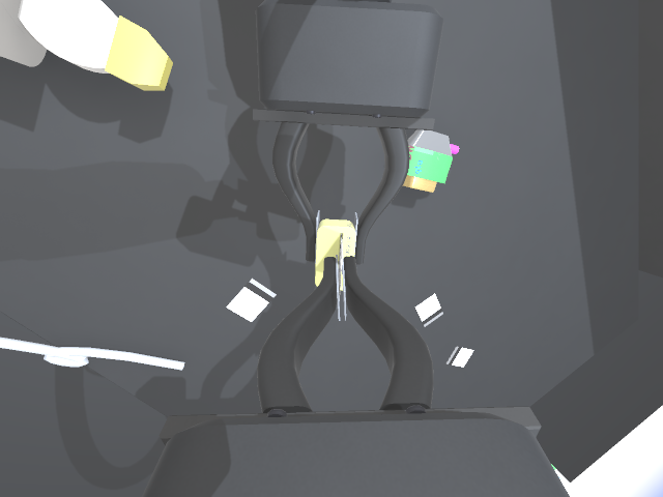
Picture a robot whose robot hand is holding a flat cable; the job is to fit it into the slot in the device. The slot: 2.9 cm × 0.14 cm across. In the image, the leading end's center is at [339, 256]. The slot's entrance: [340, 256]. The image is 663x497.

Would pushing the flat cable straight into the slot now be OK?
Yes. It's lined up and straight, so push it straight in.
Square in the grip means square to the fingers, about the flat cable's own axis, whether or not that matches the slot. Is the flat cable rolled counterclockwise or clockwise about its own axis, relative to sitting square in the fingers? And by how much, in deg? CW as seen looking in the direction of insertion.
Clockwise, 6°
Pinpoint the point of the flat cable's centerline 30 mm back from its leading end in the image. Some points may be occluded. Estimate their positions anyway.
[340, 274]
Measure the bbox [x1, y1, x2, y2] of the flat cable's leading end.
[337, 234, 341, 276]
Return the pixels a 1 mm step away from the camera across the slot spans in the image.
1.6
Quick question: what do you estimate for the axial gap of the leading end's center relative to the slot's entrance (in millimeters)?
0.2 mm
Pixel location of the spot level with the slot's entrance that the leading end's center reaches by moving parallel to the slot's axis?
[339, 256]
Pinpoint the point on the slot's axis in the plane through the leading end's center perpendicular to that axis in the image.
[340, 256]
